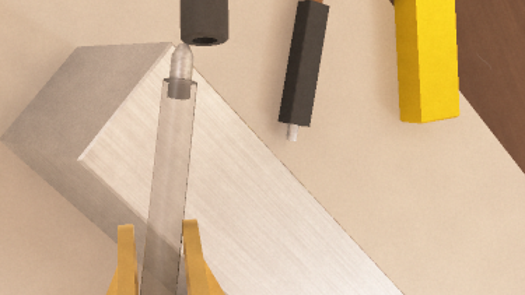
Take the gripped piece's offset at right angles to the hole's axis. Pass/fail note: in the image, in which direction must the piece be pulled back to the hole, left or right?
Right
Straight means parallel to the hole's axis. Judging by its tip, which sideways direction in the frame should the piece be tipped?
Left
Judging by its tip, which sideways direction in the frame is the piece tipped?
Right
